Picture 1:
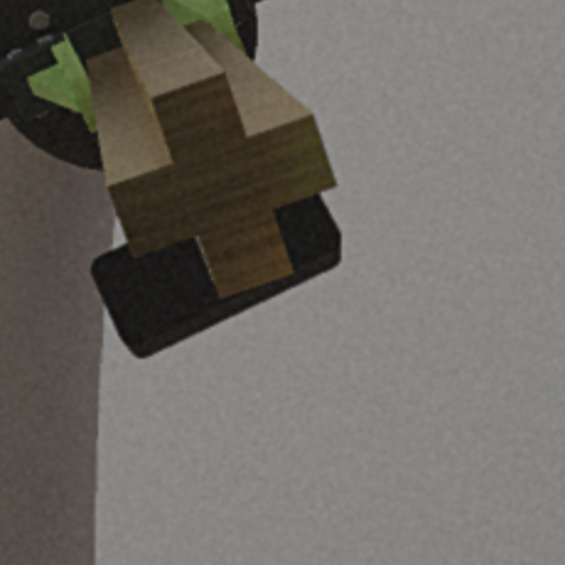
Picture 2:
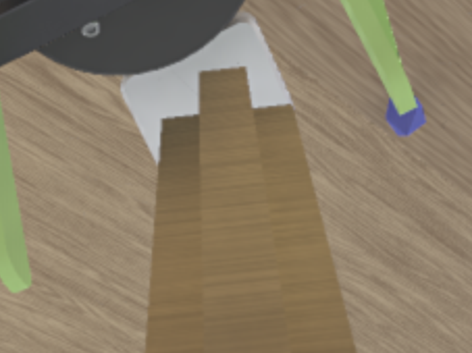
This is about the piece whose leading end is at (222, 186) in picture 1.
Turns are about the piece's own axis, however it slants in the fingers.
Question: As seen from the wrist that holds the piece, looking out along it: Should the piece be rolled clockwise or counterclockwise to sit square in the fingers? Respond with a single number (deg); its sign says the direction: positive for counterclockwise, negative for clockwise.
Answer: -5
